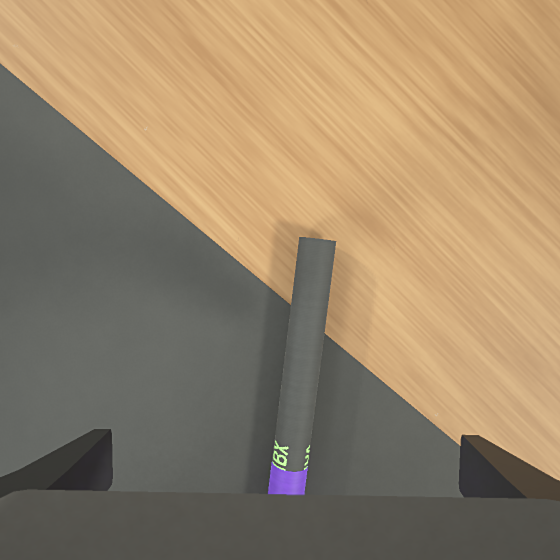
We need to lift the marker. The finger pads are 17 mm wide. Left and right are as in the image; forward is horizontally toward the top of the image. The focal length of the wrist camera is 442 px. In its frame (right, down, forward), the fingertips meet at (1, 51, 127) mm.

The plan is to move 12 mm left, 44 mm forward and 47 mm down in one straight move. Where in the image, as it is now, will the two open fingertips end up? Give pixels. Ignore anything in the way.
(126, 289) and (384, 292)

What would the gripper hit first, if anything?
Nothing

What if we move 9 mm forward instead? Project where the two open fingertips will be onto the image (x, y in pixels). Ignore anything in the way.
(111, 425) and (460, 430)

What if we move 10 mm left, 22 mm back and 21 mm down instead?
(109, 487) and (403, 492)
